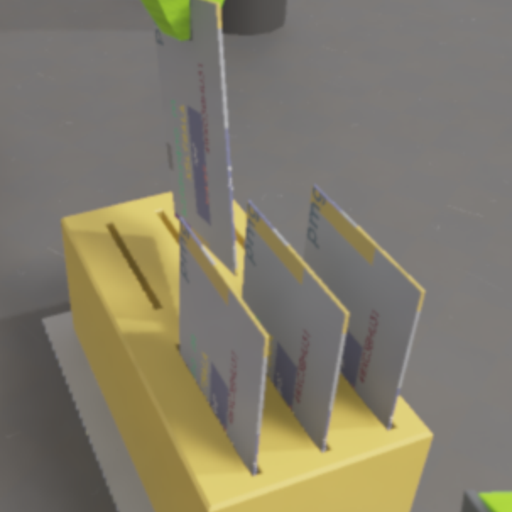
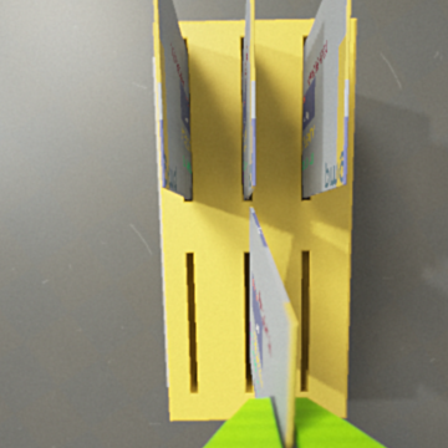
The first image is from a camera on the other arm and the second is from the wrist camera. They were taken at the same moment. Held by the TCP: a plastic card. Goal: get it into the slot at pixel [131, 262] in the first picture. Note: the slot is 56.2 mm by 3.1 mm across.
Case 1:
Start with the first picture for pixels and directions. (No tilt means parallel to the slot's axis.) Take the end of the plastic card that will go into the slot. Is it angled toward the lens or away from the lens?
Toward the lens
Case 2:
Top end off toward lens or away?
away
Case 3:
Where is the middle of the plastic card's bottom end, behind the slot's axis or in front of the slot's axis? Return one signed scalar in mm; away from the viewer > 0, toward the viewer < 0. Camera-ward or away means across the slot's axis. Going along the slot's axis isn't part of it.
-8.9
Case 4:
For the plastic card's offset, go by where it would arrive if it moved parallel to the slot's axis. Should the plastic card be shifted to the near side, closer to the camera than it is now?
No
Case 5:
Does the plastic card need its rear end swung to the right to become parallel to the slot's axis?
yes
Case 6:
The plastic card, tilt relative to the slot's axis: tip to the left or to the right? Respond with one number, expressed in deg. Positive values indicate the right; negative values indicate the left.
+5
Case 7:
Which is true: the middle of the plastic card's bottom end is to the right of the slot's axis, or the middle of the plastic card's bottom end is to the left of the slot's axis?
right
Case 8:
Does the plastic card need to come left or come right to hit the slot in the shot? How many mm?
Left, 26.3 mm
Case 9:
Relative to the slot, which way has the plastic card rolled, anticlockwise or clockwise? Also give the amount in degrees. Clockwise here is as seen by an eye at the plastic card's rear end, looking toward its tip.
0°
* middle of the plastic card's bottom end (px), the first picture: (203, 244)
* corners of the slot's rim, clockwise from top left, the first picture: (104, 223), (112, 221), (163, 307), (154, 309)
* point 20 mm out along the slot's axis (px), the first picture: (129, 218)
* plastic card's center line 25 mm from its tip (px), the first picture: (197, 179)
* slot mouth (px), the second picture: (305, 323)
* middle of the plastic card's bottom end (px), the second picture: (251, 284)
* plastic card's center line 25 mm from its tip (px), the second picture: (256, 315)
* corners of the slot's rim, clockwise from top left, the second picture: (301, 250), (310, 250), (308, 392), (300, 392)
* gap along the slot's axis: 14.4 mm
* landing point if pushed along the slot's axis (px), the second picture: (249, 278)
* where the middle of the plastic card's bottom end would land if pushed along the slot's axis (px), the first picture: (203, 276)
